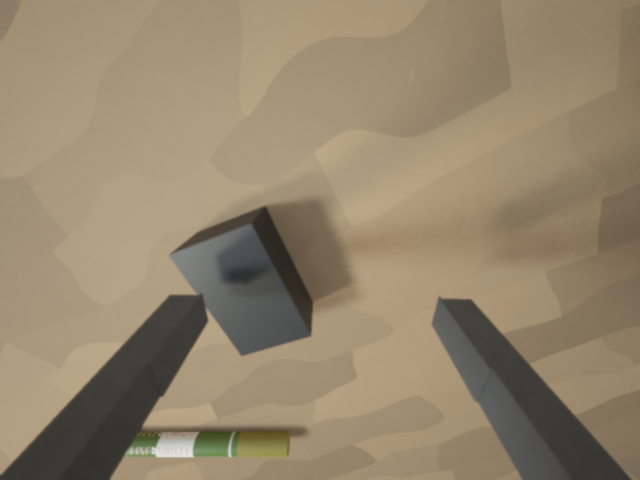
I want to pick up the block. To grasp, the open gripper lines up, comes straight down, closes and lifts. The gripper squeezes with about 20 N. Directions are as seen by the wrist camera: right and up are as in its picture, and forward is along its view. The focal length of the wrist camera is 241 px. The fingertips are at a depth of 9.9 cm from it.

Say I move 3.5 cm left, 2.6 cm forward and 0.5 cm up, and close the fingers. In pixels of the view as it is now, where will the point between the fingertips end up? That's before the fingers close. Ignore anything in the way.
[252, 285]

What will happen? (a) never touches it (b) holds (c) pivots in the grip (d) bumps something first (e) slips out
b

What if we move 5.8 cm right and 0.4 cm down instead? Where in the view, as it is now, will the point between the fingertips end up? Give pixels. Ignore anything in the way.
[461, 318]
